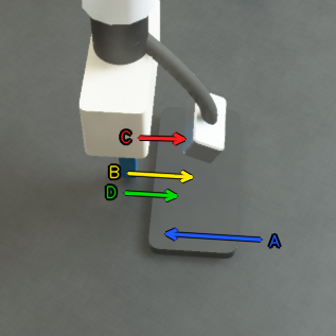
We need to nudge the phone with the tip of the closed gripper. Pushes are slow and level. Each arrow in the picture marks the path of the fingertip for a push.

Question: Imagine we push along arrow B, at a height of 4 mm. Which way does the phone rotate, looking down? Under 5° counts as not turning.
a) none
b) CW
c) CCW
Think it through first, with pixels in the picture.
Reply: The push goes from (128, 173) to (190, 177).
In the picture, it goes mostly right.
The center of mass is at (196, 178).
The push's line passes through the center of mass.
Pushing right, through the center of mass, slides it with almost no turn.
Answer: a
